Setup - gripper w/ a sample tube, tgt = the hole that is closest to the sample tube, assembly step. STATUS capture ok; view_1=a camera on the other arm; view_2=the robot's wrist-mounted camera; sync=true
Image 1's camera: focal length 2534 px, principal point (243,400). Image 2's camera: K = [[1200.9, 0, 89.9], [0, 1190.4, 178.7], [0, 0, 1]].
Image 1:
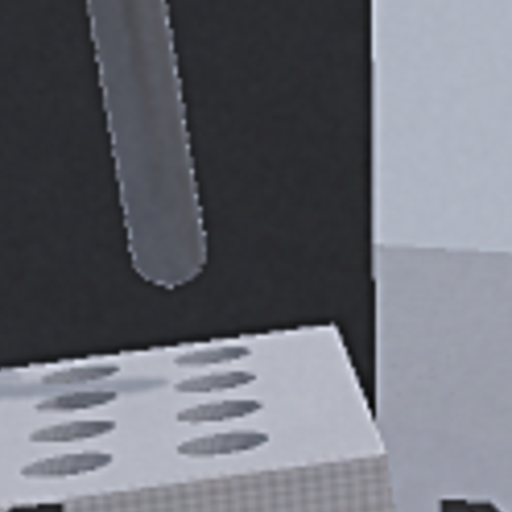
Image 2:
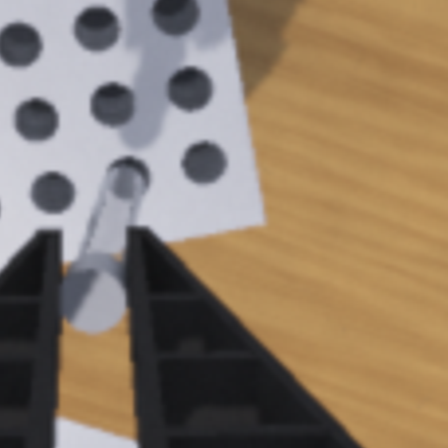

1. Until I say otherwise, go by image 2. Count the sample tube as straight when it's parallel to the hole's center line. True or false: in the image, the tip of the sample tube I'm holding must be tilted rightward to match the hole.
False
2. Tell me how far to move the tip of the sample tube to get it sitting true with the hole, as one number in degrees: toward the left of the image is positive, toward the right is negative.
6°
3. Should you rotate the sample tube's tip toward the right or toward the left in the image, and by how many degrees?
Toward the left, 6°
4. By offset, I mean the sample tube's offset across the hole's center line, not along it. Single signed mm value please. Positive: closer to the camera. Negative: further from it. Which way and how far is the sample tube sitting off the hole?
2.9
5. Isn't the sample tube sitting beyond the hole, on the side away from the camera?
No
